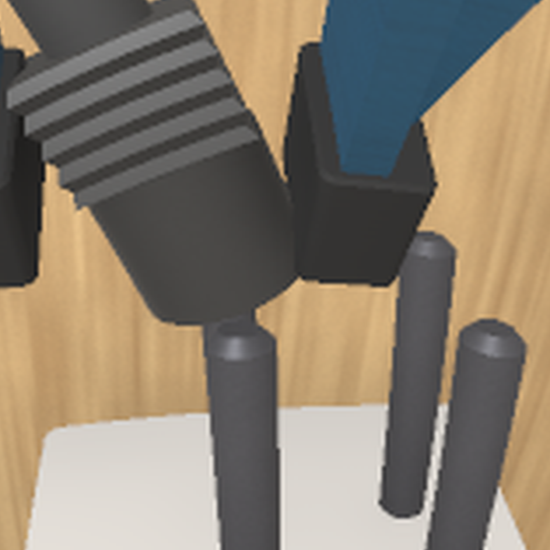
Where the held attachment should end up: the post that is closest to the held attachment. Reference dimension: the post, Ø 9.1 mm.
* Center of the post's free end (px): (239, 328)
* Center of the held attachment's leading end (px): (228, 275)
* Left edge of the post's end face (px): (217, 329)
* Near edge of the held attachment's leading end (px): (233, 318)
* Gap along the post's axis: 8.2 mm
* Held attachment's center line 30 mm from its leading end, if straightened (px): (206, 24)
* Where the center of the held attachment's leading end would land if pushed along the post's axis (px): (232, 335)
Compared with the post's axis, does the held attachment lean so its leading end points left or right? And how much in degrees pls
Right, 18°
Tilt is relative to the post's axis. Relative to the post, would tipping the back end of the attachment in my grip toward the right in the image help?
Yes
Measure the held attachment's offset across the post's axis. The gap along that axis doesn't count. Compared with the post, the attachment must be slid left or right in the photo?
Right
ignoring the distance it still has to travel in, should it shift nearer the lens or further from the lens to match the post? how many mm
further from the lens, 1.8 mm
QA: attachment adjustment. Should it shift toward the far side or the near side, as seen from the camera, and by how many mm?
Far side, 1.8 mm
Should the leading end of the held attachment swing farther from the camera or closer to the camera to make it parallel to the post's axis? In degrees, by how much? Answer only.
Closer, 5°
